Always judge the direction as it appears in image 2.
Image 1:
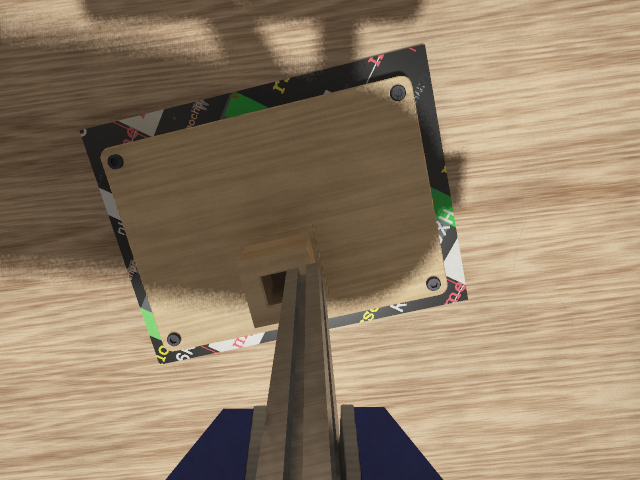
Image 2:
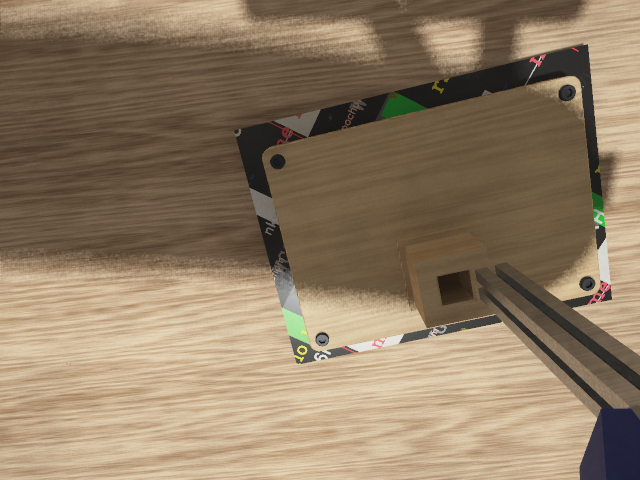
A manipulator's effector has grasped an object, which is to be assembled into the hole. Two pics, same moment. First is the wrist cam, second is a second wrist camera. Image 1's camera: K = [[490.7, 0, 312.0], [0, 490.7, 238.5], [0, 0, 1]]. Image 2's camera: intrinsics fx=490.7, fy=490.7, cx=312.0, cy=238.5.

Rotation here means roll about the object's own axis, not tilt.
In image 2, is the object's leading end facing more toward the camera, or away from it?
away
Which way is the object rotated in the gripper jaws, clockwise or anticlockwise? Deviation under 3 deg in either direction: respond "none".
anticlockwise
